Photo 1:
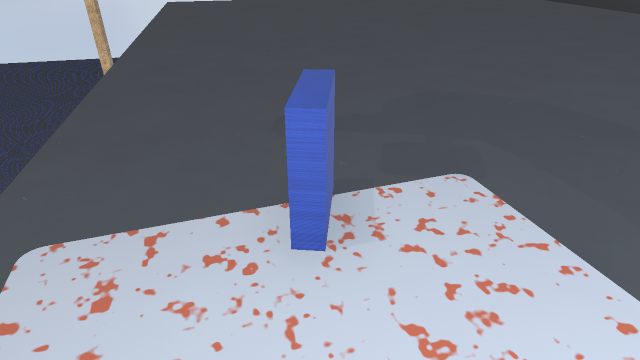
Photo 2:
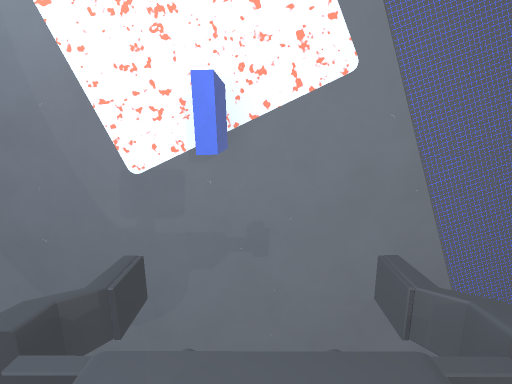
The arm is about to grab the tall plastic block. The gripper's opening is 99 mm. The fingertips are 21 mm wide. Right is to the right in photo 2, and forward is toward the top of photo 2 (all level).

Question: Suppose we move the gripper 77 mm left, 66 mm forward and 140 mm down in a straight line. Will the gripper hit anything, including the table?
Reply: No.
